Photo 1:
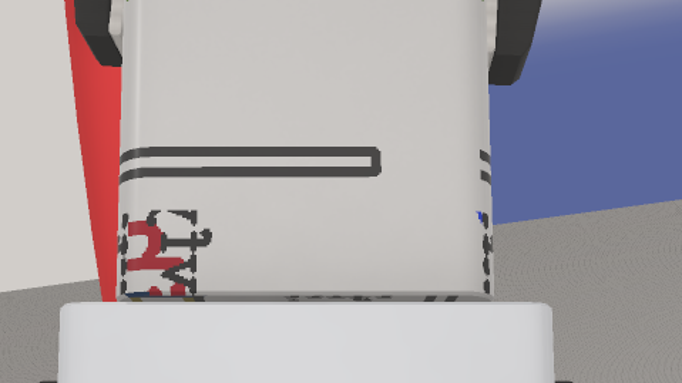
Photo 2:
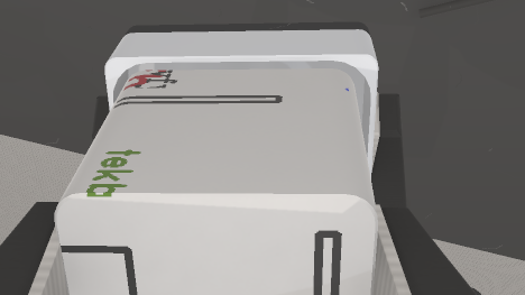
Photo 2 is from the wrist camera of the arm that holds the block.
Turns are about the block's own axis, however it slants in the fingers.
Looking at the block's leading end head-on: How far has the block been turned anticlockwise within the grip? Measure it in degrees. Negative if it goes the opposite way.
-3

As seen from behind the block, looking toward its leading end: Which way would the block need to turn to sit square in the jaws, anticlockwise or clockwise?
Clockwise

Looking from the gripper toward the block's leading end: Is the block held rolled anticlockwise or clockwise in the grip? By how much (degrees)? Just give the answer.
3 degrees anticlockwise
